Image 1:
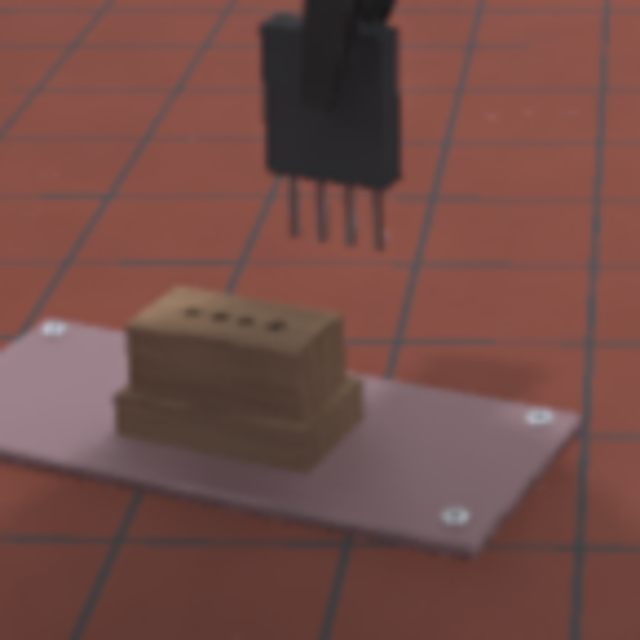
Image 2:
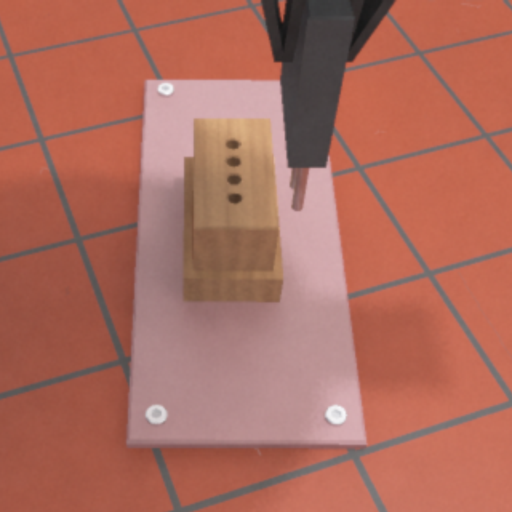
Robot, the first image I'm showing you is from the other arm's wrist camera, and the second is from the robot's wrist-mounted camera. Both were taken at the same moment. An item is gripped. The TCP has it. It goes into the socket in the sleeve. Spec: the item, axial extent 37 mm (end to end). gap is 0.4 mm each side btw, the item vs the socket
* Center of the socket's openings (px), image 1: [234, 318]
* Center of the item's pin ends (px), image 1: [336, 242]
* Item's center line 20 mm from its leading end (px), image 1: [332, 125]
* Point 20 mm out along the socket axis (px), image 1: [226, 203]
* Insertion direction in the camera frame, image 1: [0.02, 0.94, 0.33]
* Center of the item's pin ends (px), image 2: [294, 175]
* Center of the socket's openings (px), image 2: [234, 169]
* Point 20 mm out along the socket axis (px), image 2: [239, 82]
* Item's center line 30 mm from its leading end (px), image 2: [317, 16]
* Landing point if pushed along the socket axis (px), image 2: [287, 222]
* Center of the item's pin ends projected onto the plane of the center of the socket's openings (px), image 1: [340, 307]
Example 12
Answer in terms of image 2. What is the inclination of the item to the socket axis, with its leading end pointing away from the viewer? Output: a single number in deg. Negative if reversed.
1
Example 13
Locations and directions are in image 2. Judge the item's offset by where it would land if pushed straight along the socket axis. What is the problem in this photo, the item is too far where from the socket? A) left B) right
B
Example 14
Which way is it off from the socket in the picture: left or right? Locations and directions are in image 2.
Right
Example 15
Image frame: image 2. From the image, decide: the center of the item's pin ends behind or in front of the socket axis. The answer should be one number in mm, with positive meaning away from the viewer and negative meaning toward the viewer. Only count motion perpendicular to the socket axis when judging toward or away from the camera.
-13
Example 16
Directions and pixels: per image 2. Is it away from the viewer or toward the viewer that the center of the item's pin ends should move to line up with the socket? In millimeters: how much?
Away, 13 mm
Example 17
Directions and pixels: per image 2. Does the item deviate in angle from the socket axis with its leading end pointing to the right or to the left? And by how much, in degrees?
0°
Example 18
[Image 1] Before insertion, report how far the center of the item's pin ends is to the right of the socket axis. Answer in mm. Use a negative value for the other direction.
17
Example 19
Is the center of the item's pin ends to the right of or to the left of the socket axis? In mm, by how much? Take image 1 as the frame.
Right, 17 mm
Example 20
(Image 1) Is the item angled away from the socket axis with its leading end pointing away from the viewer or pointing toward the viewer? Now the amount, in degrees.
Away, 1°
